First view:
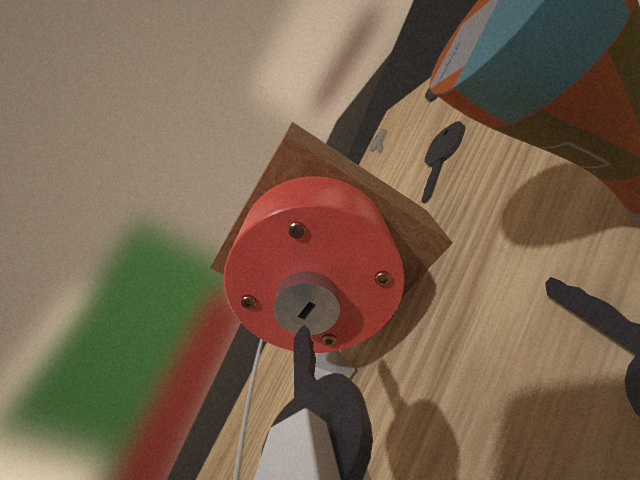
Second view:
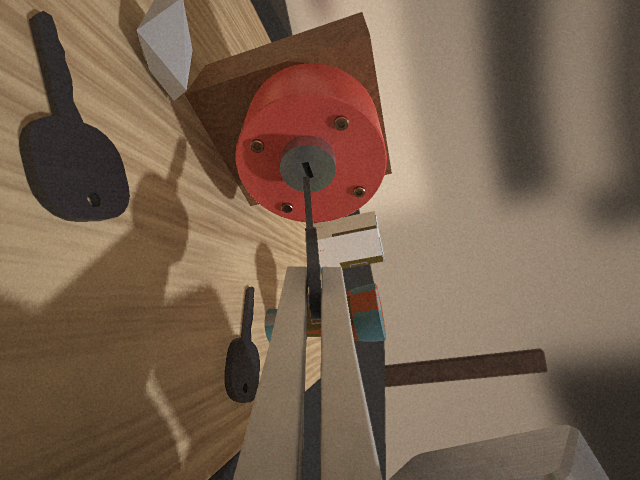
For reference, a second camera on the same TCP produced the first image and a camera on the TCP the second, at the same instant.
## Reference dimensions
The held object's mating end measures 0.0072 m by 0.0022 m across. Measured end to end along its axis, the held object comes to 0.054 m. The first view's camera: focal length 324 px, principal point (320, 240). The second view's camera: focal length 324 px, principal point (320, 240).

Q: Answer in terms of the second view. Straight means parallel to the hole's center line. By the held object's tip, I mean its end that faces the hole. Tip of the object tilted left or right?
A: Left
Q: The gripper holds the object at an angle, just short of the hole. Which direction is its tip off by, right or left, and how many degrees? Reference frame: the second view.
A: Left, 6 degrees
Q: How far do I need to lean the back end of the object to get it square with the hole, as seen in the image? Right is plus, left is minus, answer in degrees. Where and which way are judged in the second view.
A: -6°
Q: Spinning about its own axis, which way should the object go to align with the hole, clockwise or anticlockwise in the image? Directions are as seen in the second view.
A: It should go anticlockwise.
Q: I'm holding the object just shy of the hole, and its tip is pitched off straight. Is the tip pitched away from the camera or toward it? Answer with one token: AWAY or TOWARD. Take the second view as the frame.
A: TOWARD
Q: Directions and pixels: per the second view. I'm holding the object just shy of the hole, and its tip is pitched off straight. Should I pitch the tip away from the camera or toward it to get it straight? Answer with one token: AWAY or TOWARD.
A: AWAY
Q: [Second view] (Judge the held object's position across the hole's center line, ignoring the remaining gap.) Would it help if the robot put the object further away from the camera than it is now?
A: Yes
